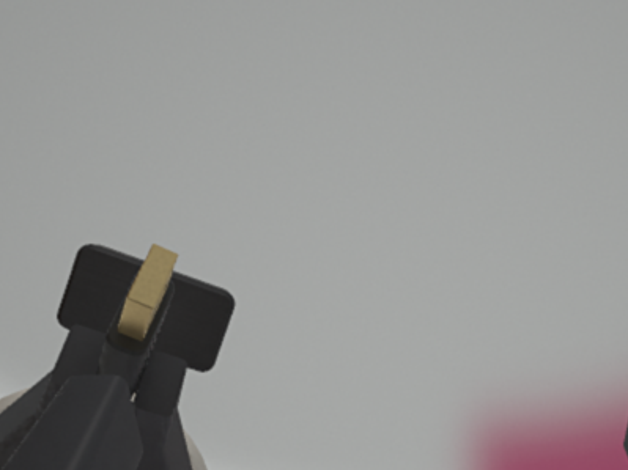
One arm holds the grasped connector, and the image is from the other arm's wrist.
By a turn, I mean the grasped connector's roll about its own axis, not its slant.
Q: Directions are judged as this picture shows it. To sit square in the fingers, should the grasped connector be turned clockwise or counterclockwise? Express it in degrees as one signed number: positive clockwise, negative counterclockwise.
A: -4.4
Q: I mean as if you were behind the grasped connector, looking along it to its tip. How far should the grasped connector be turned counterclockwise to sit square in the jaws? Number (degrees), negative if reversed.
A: -4.4
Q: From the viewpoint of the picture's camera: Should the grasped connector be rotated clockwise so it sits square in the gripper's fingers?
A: no
